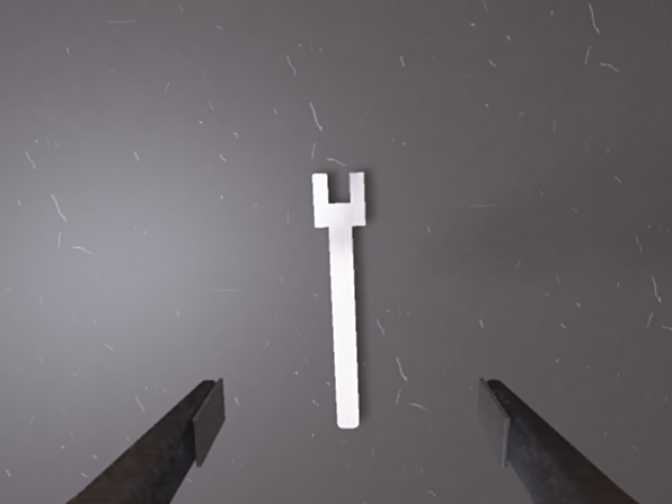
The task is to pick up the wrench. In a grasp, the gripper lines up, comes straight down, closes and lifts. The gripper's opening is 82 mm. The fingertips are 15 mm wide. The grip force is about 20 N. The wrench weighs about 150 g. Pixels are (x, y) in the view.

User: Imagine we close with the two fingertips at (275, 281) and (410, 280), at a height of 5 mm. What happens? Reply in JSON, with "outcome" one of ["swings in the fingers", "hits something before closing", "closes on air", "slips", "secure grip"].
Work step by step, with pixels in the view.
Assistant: Way in: clear.
The fingers overlap it by 3 mm from their tips.
Width at the pads: 13 mm
Once gripped, the pads press on it head-on.
Weight: about 150 g
Center of mass: (343, 293), 8 mm horizontally from the middle of where it's gripped
The pads can hold that.
Answer: {"outcome": "secure grip"}
